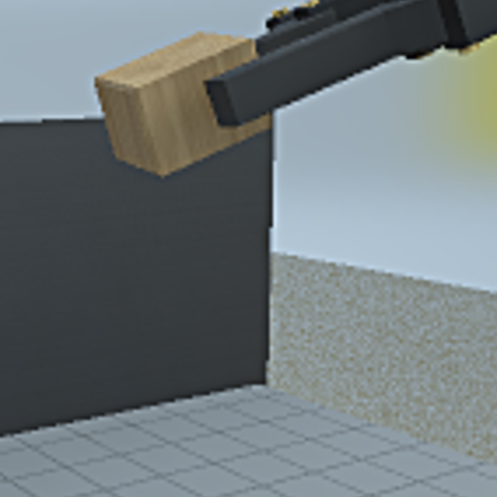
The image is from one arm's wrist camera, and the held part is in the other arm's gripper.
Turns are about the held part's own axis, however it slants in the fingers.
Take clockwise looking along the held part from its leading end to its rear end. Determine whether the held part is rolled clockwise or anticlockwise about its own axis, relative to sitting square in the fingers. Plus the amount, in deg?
clockwise, 10 deg
